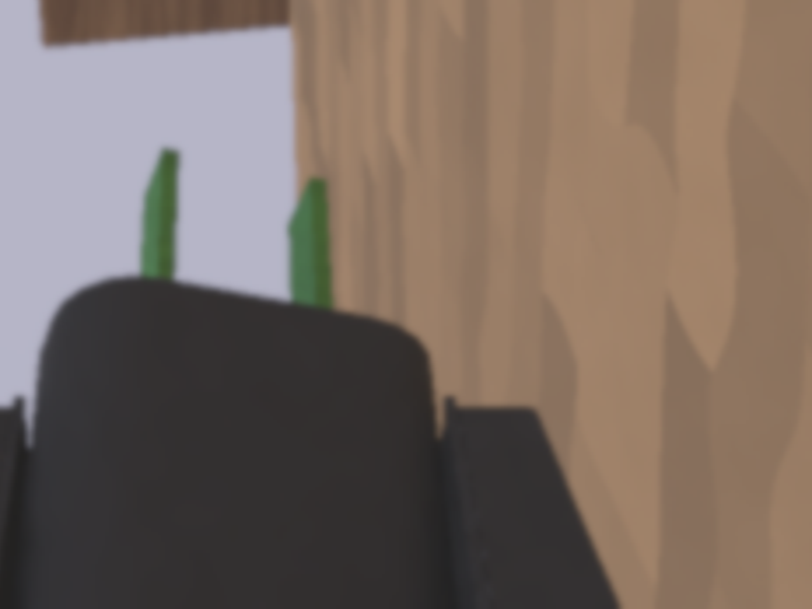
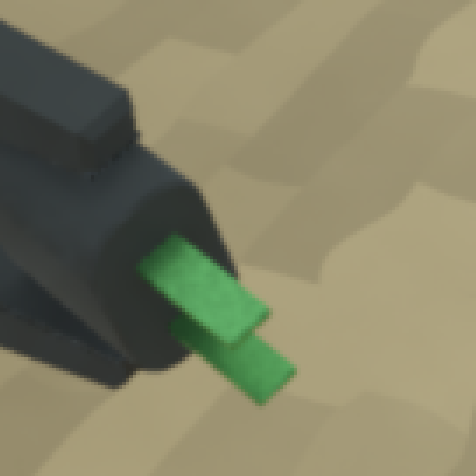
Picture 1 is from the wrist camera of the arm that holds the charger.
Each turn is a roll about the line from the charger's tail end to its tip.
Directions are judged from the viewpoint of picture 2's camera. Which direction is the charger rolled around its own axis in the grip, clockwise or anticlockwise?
Anticlockwise
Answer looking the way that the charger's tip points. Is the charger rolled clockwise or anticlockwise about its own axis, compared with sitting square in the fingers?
Clockwise
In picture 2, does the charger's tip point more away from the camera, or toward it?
Toward
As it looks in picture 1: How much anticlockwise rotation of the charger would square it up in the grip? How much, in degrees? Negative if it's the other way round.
+16
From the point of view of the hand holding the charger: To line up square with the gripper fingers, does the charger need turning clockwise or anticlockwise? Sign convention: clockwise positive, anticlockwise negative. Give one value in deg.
-16
